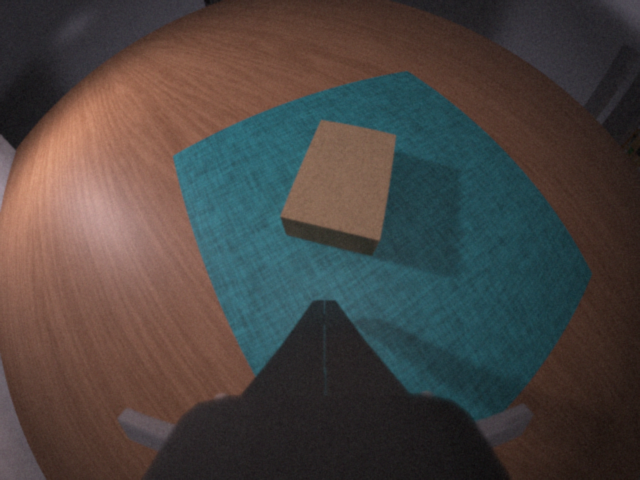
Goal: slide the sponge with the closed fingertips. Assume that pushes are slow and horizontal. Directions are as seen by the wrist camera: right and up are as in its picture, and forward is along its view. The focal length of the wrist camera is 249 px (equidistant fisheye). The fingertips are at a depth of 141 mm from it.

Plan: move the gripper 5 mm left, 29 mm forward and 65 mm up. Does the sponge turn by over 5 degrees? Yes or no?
Yes

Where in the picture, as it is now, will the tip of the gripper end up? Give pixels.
(316, 198)

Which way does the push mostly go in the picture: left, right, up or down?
up

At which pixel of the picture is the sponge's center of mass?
(345, 180)
